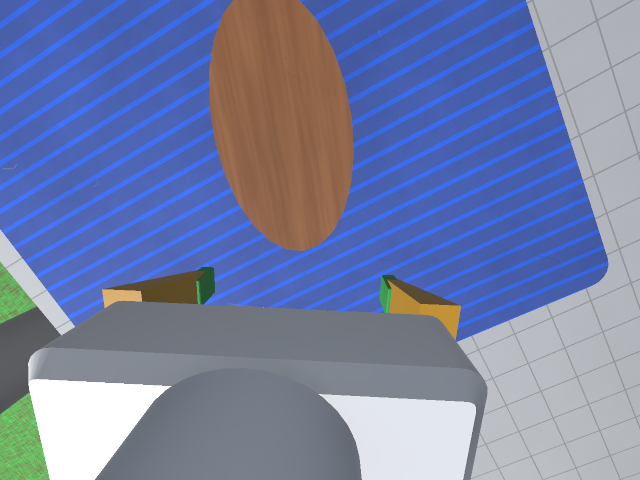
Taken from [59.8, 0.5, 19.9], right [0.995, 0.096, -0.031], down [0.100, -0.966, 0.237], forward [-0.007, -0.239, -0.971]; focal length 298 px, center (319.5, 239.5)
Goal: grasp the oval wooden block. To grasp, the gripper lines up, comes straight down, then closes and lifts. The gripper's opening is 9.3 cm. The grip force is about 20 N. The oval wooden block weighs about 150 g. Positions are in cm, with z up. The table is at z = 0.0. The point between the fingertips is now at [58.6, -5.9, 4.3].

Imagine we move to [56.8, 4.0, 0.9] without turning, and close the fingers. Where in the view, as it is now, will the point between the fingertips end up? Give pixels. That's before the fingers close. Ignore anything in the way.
[286, 101]

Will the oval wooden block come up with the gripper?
Yes.

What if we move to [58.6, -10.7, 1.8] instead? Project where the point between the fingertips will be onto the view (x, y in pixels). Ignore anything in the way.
[295, 335]
